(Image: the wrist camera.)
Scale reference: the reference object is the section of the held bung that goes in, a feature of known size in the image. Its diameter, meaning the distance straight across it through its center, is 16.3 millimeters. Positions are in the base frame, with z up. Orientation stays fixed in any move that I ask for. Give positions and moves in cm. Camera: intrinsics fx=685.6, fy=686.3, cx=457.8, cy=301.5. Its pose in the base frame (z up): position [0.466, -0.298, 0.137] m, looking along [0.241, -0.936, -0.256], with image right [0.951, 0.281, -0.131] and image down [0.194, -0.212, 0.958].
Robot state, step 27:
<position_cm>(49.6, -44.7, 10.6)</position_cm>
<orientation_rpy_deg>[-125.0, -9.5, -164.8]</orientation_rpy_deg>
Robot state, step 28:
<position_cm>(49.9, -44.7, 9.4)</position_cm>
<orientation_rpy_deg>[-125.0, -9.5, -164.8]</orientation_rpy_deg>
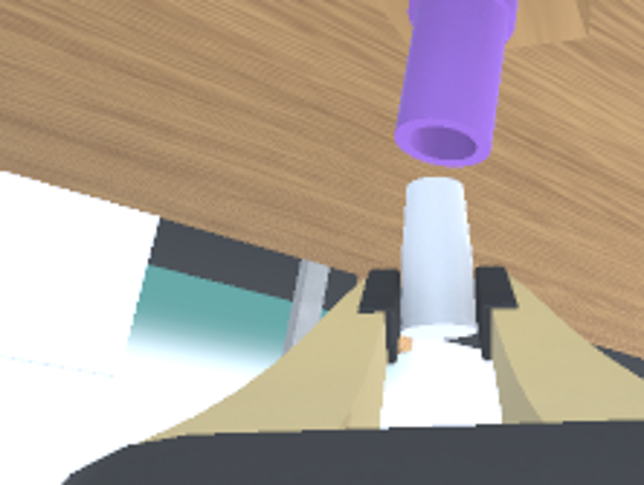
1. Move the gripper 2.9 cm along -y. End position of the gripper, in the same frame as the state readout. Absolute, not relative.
(49.9, -47.6, 9.4)
